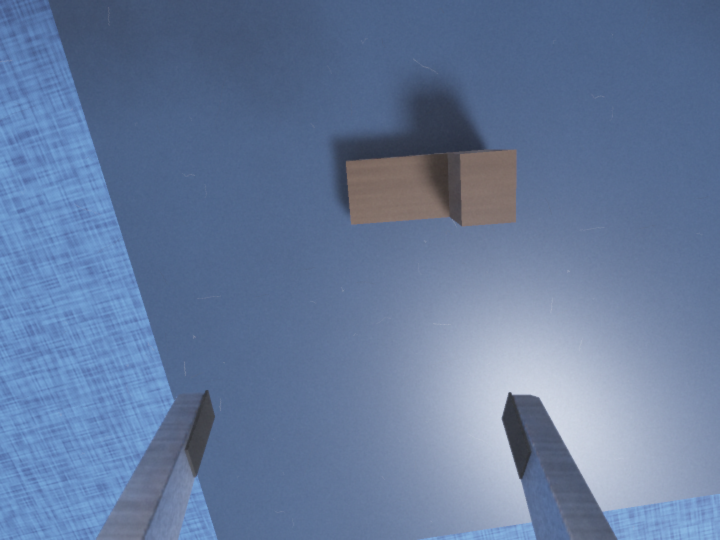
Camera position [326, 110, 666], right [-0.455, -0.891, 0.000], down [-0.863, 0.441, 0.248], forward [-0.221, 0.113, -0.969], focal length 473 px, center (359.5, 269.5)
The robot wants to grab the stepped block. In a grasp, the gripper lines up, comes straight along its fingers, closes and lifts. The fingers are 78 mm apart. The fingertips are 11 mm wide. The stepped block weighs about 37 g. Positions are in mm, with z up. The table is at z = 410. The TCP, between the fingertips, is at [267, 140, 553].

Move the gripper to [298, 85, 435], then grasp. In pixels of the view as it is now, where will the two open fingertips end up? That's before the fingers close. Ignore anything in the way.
[350, 177] and [513, 178]

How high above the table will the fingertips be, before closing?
25 mm

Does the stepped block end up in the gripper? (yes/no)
yes
